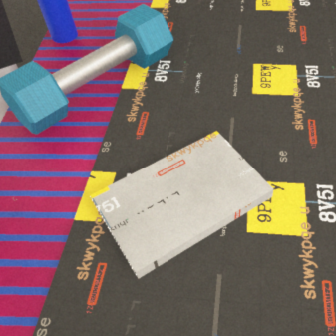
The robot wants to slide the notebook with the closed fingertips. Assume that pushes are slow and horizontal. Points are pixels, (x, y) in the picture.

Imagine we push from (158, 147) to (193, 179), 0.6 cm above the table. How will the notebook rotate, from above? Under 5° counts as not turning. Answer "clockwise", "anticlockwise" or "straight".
clockwise
